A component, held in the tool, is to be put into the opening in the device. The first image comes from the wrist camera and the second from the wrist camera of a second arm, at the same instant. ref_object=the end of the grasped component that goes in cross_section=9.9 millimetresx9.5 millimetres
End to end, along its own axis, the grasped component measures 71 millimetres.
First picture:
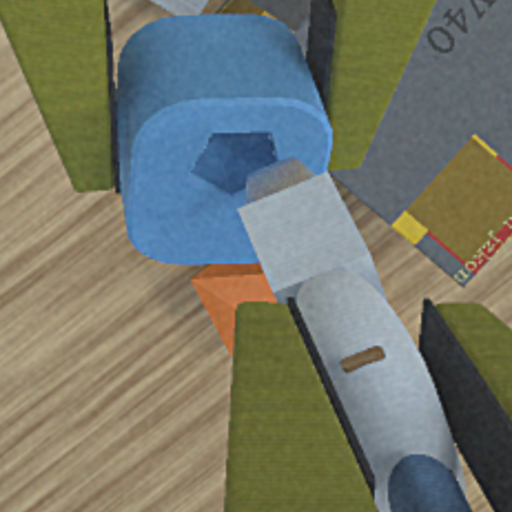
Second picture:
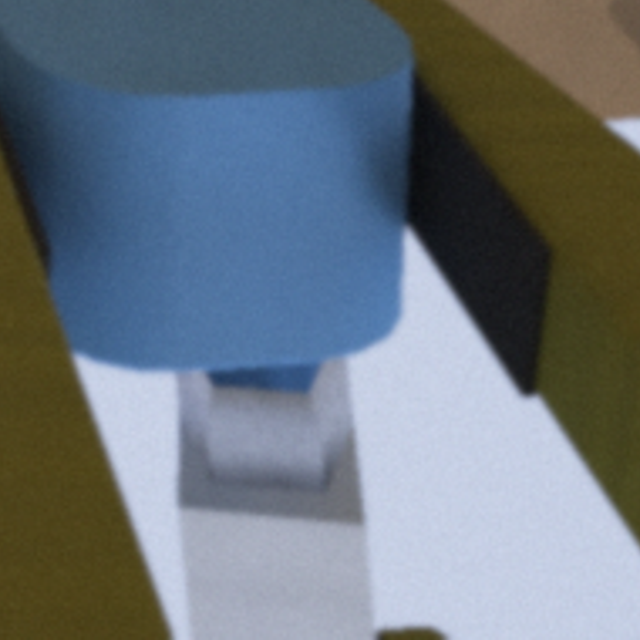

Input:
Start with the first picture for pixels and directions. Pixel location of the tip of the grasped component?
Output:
[278, 184]
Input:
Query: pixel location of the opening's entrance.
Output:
[237, 162]
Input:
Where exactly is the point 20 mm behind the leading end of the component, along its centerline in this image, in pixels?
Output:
[348, 334]
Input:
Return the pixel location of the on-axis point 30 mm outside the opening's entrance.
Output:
[297, 385]
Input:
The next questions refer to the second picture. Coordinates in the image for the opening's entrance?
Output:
[195, 277]
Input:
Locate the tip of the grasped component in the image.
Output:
[257, 347]
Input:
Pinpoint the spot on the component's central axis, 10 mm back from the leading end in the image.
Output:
[271, 495]
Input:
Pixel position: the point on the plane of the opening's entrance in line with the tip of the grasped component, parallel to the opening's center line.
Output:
[259, 279]
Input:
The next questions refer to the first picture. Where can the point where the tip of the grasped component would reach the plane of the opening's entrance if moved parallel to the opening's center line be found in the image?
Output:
[270, 158]
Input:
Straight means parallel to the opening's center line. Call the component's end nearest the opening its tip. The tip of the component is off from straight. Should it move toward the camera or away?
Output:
away
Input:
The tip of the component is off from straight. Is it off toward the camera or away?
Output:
toward
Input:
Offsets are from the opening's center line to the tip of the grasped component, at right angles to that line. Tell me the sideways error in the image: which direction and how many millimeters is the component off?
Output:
Right, 3.7 mm
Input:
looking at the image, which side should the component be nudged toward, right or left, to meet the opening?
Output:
left
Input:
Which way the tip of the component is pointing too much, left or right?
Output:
It points too much to the left.
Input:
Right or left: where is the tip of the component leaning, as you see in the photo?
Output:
left
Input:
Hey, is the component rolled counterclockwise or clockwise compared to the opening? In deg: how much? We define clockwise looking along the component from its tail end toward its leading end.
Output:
24 deg counterclockwise
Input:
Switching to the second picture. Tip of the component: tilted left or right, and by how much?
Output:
Left by 6°
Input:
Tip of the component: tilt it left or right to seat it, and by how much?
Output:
Right by 6°
